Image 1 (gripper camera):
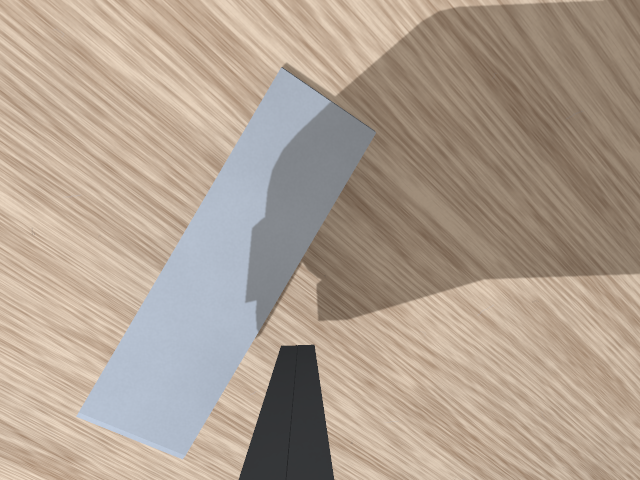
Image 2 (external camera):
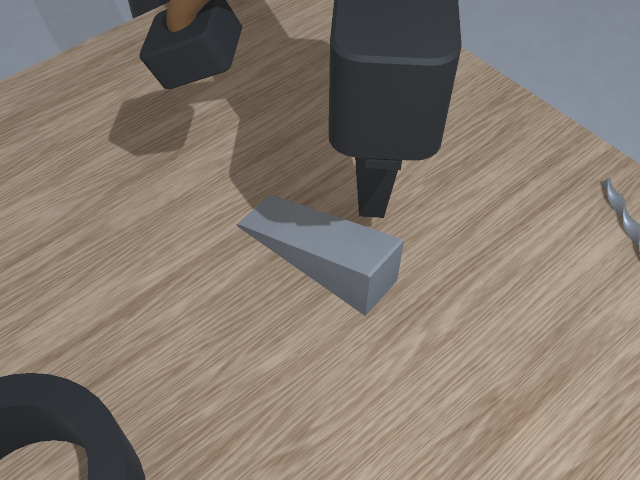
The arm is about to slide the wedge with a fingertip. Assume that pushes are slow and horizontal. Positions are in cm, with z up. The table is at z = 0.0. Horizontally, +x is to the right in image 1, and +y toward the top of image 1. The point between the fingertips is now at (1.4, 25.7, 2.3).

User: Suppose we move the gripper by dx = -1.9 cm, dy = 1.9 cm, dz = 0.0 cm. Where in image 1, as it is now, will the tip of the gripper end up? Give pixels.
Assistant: (236, 313)

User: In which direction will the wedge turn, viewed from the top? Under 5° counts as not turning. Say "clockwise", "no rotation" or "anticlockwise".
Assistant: anticlockwise

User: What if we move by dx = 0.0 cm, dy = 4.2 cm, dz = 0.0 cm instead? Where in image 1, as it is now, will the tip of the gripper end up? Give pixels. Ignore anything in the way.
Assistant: (296, 244)
